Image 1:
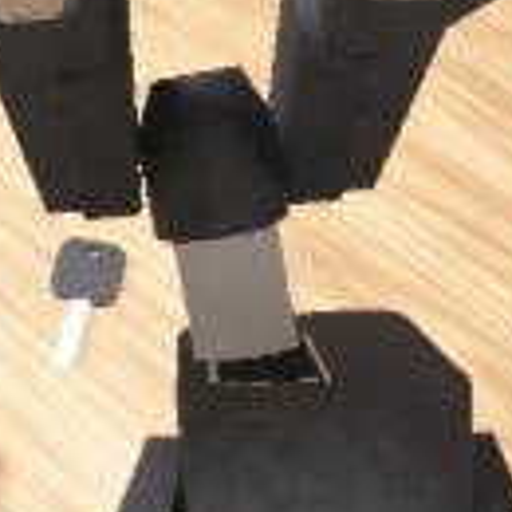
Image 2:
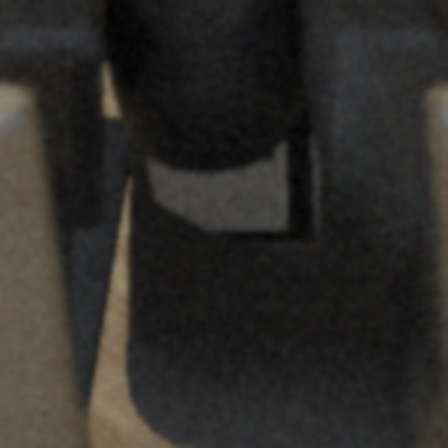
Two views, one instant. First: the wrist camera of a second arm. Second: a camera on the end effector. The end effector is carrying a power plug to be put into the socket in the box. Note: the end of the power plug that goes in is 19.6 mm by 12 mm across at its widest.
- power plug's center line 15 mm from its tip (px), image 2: [209, 61]
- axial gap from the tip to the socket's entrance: 4 mm
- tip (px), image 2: [221, 135]
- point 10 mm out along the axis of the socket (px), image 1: [259, 284]
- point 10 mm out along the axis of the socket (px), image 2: [252, 95]
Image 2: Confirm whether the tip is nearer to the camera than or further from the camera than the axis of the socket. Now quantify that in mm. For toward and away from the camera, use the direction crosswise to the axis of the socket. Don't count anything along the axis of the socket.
1 mm nearer
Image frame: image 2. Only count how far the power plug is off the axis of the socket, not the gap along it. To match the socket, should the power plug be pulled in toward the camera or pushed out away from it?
Pushed out
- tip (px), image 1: [242, 337]
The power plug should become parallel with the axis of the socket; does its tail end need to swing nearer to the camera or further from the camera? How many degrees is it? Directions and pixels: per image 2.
1° further
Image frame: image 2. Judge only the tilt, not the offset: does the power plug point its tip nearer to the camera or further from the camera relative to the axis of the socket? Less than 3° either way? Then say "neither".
neither
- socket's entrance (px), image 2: [246, 143]
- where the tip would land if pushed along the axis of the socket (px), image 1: [244, 365]
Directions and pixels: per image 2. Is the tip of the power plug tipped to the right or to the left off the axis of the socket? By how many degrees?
6° right
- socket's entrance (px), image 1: [264, 361]
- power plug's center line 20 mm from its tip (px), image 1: [213, 179]
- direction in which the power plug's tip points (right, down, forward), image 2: [0.17, 0.55, 0.82]
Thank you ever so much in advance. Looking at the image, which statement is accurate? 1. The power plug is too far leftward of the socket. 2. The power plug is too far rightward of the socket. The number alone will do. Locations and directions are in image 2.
1
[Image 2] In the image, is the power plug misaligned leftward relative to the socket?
Yes
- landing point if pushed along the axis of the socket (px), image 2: [219, 151]
